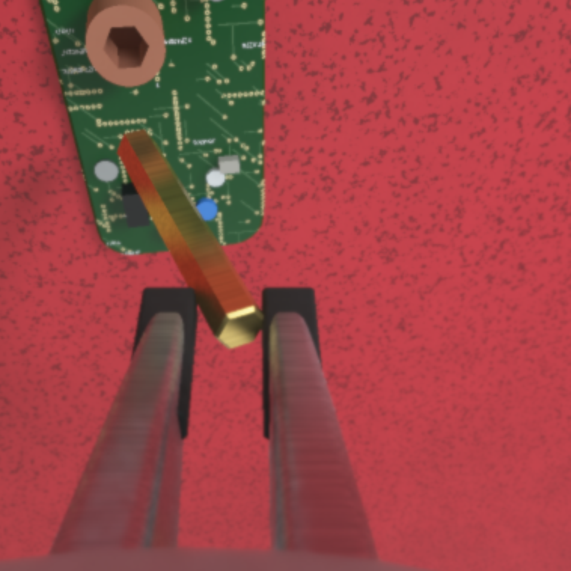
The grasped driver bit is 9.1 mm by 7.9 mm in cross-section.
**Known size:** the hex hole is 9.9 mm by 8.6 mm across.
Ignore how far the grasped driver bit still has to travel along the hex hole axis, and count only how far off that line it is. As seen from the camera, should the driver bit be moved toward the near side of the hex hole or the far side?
near
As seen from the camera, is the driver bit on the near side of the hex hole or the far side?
far
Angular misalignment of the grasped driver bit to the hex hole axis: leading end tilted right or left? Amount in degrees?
Left, 14°
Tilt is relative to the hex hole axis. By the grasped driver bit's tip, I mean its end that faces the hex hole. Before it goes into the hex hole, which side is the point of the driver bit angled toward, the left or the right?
It's angled toward the left.
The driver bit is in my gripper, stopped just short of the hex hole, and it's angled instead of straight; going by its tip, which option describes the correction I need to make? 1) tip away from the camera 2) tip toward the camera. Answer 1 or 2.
2
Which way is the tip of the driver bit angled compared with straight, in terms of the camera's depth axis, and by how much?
Away from the camera, 2°
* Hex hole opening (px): [126, 47]
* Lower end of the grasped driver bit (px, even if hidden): [136, 146]
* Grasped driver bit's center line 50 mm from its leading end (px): [217, 287]
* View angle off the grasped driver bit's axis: 31°
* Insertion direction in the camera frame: [-0.16, -0.74, 0.65]
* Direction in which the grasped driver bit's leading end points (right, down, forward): [-0.40, -0.68, 0.62]
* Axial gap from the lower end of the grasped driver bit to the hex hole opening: 13.2 mm
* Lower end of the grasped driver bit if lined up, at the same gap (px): [127, 74]
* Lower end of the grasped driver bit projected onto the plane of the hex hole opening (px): [134, 117]
